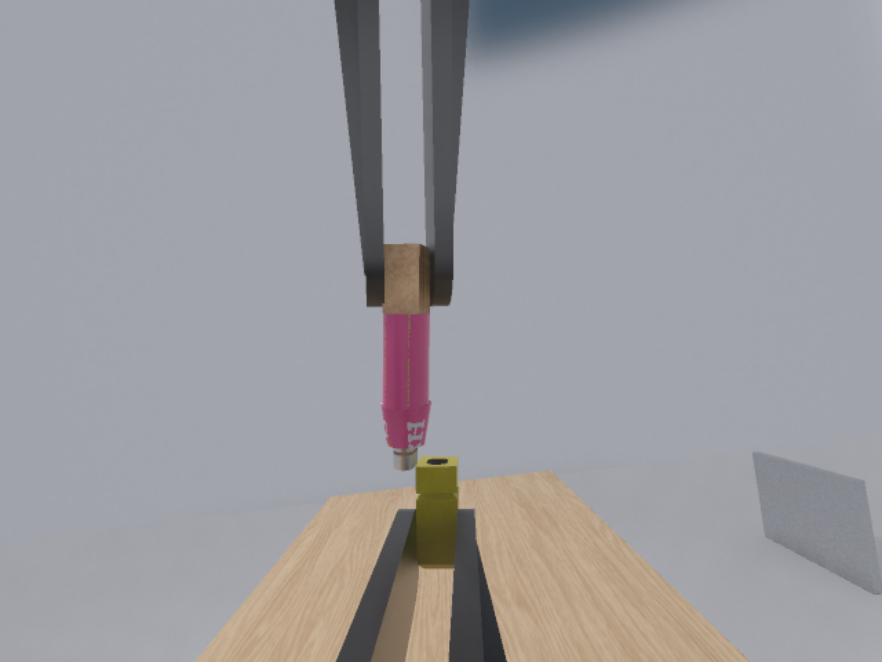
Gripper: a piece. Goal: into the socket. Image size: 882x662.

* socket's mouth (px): (437, 461)
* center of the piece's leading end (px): (405, 465)
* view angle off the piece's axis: 72 deg
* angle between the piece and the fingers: 3 deg
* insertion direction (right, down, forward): [0.02, 1.00, -0.06]
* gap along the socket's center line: 0.8 mm
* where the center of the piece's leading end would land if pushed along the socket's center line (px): (405, 468)
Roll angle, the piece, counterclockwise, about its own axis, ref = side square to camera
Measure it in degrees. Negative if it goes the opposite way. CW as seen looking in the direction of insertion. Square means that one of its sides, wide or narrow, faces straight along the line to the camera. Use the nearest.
-16
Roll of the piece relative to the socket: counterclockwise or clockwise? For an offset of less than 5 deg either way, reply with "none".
clockwise
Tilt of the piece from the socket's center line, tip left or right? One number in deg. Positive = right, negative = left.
-2
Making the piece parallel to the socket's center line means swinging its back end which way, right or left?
left
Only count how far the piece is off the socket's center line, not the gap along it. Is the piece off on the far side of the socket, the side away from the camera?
No
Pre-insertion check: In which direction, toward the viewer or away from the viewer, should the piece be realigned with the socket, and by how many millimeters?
Away from the viewer, 8.6 mm
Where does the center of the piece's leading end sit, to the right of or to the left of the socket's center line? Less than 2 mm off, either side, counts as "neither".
left
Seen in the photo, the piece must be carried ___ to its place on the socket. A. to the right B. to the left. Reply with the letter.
A
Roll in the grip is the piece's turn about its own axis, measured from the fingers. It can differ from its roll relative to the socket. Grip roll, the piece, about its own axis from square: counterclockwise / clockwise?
clockwise
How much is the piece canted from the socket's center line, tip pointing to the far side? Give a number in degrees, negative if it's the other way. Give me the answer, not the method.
7
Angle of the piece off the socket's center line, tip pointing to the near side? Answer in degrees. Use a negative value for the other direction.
-7
